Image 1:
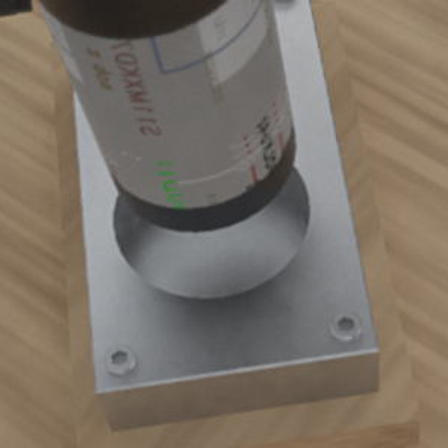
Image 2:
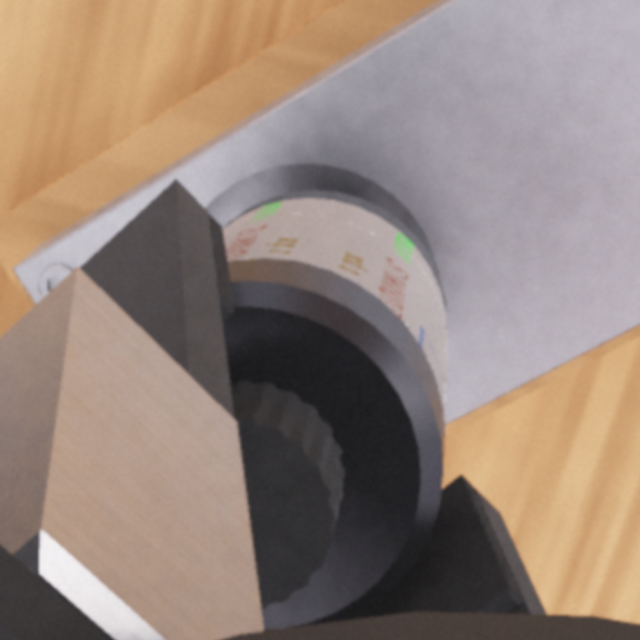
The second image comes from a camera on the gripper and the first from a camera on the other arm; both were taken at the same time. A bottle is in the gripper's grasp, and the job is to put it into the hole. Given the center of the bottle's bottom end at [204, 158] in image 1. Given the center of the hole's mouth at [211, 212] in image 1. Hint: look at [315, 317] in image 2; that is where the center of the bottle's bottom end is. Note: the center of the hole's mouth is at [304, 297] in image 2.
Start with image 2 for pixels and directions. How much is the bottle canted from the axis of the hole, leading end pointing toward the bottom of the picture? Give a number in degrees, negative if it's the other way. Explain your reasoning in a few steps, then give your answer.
Leading end at [315, 317]
50 mm back along its center line: [273, 415]
If it were straight, that would be at [293, 434]
The difference has a component of 18.0 px toward the top of the picture
At about 8.83 px/mm, that's 18.0 / 8.83 = 2.0 mm
Its tail end leans asin(2.0 / 50) = 2° that way, so its leading end points toward the bottom of the picture
=> 2

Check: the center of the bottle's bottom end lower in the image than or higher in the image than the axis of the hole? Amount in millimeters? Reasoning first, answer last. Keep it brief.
Leading end at [315, 317], hole at [304, 297]
Gap along the axis ≈ 14.7 mm
Pushed straight in, it lands at [320, 292]
Its miss has a component of 5.3 px toward the top of the picture
Scale that way ≈ 6.52 px/mm
Offset = 5.3 / 6.52 = 0.8 mm
=> higher, 0.8 mm

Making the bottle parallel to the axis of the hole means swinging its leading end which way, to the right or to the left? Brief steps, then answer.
Leading end at [315, 317]
50 mm back along its center line: [273, 415]
If it were straight, that would be at [293, 434]
The difference has a component of 20.7 px to the left
At about 9.35 px/mm, that's 20.7 / 9.35 = 2.2 mm
Its tail end leans asin(2.2 / 50) = 3° that way, so its leading end points to the right
=> left

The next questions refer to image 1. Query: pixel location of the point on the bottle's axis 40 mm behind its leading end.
[163, 16]

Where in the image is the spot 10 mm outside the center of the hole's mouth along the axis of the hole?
[205, 183]

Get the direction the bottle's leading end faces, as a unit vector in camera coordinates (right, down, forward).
[0.12, 0.43, 0.89]

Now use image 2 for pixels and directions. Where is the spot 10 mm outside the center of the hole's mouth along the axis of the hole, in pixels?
[300, 314]

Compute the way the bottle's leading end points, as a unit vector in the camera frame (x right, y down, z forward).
[0.20, -0.27, 0.94]

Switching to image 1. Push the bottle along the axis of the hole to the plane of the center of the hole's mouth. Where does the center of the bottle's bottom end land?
[212, 201]

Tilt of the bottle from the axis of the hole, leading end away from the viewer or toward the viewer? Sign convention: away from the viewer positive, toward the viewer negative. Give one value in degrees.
1

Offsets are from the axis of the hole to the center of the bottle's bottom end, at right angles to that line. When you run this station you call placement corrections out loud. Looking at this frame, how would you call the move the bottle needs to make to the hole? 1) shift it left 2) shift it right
1

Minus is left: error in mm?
0.7 mm
